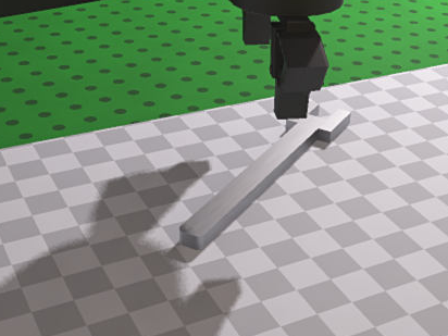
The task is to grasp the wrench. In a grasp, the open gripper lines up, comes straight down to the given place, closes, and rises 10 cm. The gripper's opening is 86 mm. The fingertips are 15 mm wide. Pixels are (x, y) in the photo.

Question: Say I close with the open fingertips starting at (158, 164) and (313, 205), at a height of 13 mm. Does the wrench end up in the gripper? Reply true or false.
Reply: false
